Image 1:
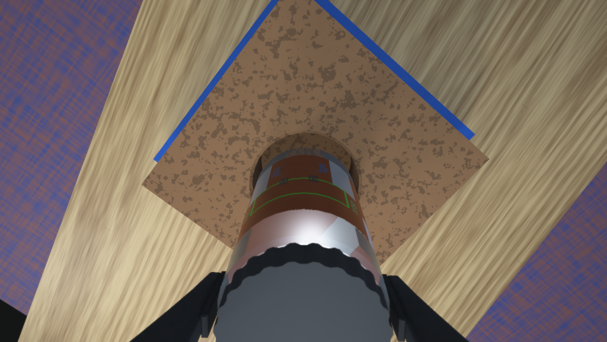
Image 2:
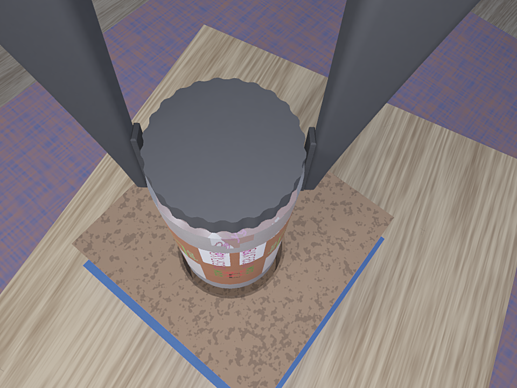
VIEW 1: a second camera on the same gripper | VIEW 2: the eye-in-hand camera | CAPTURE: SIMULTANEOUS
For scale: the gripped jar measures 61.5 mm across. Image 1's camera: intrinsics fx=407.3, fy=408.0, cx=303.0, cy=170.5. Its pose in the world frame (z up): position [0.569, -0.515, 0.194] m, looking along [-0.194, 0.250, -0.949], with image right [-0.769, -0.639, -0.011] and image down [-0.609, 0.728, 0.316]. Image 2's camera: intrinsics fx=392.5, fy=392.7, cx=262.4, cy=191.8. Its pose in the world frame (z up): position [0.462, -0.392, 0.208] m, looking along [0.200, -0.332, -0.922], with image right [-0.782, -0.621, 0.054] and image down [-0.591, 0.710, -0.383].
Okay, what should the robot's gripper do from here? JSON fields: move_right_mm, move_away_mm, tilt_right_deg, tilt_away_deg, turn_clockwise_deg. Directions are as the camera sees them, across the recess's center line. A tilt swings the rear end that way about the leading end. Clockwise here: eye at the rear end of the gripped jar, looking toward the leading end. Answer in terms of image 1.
{"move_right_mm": 0.4, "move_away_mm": -1.5, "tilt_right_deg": 0, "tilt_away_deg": 0, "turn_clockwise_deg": 0}
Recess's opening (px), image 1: (305, 185)
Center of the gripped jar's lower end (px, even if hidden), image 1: (304, 194)
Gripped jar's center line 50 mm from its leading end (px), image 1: (304, 231)
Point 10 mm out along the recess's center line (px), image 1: (305, 191)
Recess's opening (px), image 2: (232, 243)
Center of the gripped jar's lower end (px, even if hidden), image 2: (231, 241)
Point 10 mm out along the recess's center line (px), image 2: (231, 239)
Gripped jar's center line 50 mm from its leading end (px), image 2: (229, 216)
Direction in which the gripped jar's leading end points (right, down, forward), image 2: [-0.06, 0.38, 0.92]
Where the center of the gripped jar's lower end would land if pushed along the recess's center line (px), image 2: (231, 245)
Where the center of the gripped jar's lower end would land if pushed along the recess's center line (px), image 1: (305, 188)
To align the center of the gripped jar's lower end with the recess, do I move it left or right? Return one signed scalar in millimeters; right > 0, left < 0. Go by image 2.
0.5
